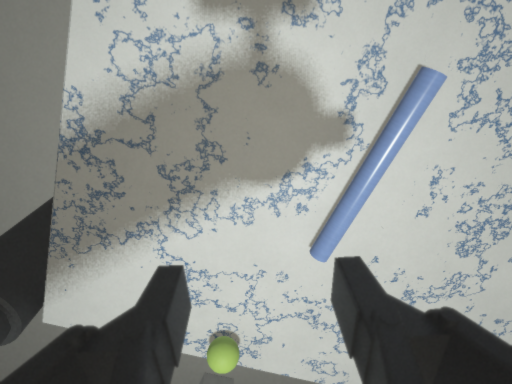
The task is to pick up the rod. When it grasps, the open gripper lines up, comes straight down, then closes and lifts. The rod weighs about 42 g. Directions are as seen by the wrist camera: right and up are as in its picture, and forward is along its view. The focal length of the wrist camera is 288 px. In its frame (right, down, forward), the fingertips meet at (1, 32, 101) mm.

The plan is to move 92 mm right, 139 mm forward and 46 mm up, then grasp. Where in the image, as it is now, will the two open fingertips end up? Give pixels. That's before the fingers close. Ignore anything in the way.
(336, 176) and (397, 173)

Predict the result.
It's held firmly, and lifts cleanly.

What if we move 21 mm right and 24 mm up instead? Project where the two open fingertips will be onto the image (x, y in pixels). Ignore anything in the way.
(246, 218) and (391, 211)

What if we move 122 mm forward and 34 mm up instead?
(225, 191) and (290, 188)

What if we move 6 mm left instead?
(171, 286) and (316, 279)

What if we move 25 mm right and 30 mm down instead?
(258, 373) and (402, 366)

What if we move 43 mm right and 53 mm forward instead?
(291, 254) and (386, 249)
